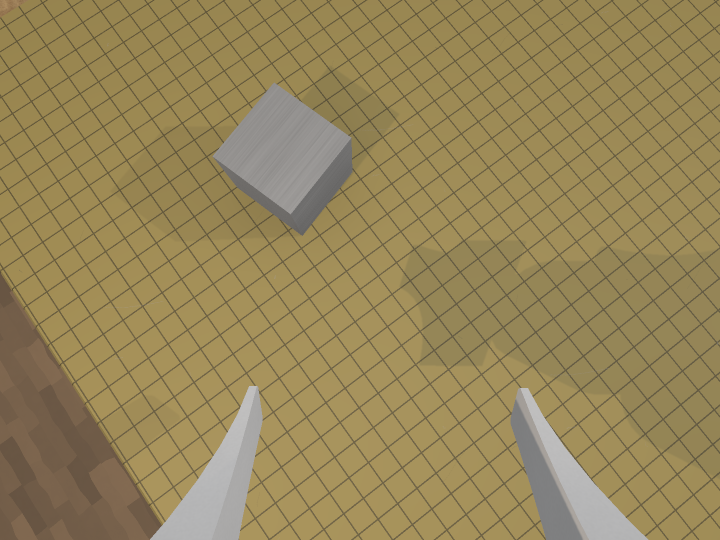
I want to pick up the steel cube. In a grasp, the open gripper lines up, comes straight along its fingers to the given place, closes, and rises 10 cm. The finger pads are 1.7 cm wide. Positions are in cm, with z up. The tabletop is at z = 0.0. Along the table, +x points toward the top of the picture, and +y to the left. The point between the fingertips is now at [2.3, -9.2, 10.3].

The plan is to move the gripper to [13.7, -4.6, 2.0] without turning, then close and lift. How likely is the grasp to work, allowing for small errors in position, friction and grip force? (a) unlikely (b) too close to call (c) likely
c

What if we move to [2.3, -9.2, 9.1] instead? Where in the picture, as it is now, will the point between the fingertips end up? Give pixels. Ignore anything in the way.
[385, 398]

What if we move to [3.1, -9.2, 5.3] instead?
[379, 368]

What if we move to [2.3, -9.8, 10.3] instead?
[404, 402]

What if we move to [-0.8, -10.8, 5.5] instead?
[419, 464]
